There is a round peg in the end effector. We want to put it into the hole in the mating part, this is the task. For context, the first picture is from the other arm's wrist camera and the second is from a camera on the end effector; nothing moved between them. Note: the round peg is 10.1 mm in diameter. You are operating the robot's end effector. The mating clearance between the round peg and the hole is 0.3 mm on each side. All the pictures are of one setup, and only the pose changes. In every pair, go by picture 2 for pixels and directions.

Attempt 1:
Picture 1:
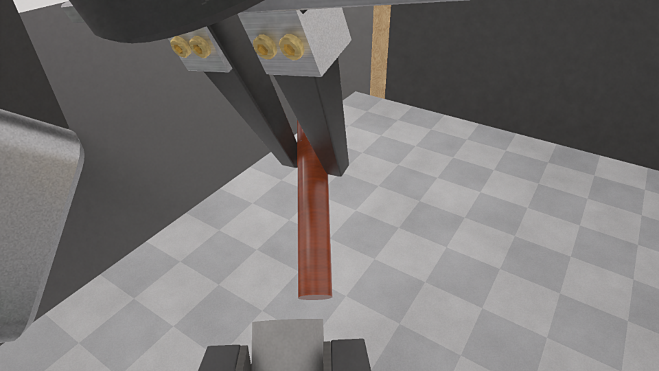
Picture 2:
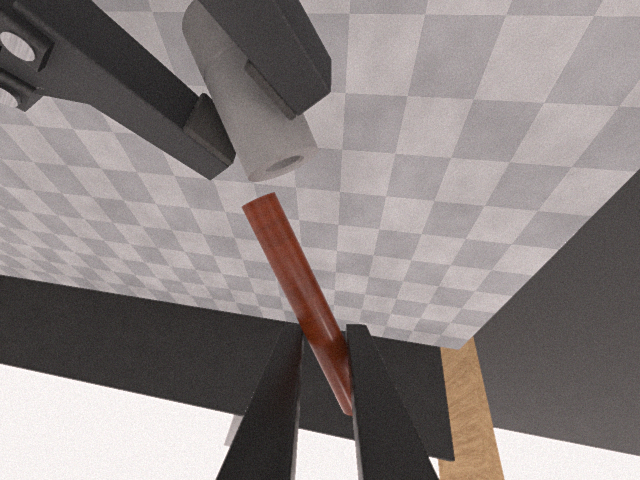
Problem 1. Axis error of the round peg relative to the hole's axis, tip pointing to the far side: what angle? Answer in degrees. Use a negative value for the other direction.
-3

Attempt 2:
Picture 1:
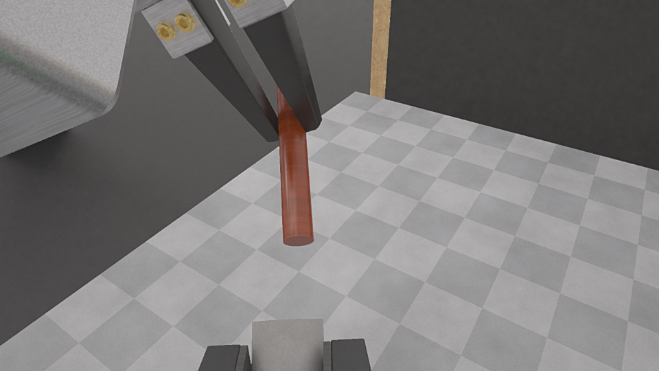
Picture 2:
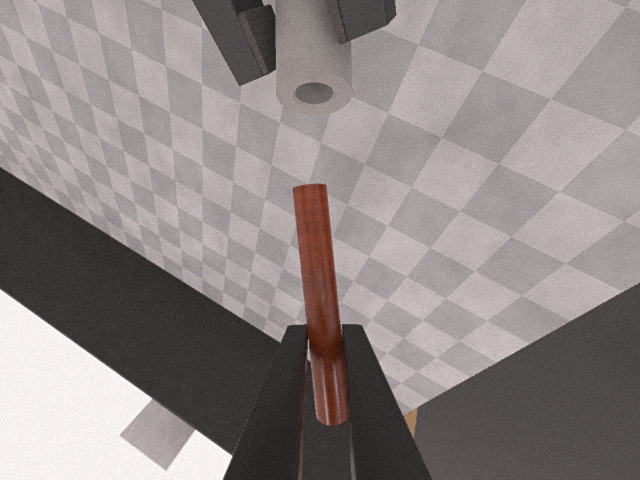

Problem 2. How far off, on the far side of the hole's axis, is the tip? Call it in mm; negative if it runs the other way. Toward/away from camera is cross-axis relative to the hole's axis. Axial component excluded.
4

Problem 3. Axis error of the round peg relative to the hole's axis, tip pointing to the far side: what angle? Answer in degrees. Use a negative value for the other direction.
-5
